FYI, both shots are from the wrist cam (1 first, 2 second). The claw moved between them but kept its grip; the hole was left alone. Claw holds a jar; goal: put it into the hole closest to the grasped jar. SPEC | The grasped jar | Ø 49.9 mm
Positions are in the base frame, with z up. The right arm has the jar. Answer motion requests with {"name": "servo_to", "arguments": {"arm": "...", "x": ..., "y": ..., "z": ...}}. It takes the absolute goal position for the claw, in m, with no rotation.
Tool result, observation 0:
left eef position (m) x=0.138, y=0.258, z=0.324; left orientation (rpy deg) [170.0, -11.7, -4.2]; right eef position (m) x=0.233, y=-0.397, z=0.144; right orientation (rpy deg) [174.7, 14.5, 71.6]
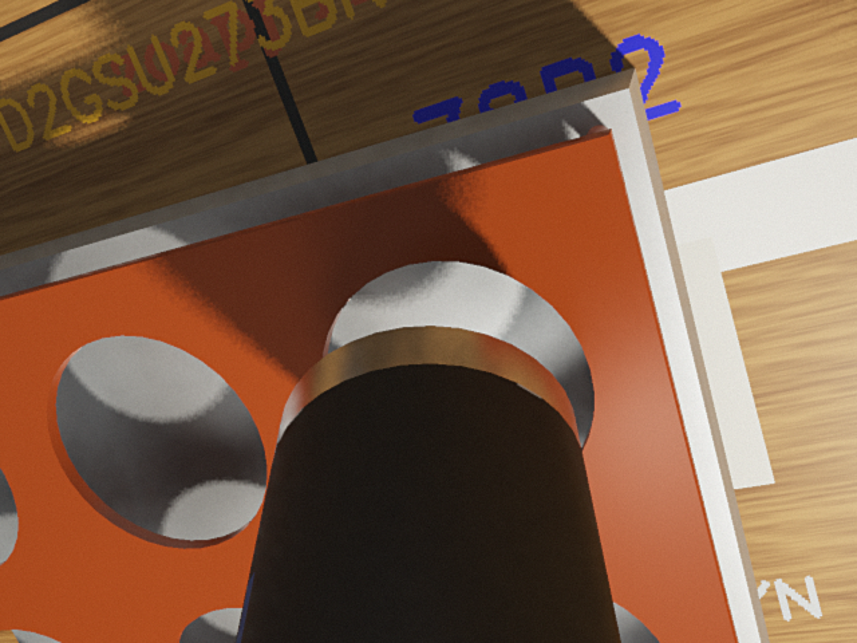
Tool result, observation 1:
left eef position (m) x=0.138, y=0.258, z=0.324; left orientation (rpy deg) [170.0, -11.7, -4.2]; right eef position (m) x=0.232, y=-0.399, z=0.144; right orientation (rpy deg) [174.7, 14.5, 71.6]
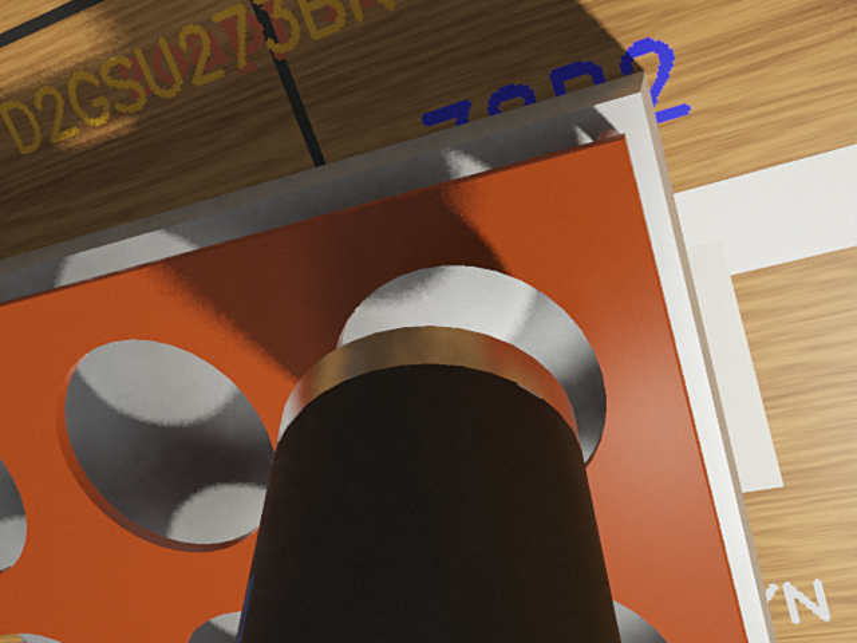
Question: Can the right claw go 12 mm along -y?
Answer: {"name": "servo_to", "arguments": {"arm": "right", "x": 0.232, "y": -0.411, "z": 0.144}}

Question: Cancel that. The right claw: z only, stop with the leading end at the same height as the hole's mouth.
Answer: {"name": "servo_to", "arguments": {"arm": "right", "x": 0.232, "y": -0.399, "z": 0.121}}
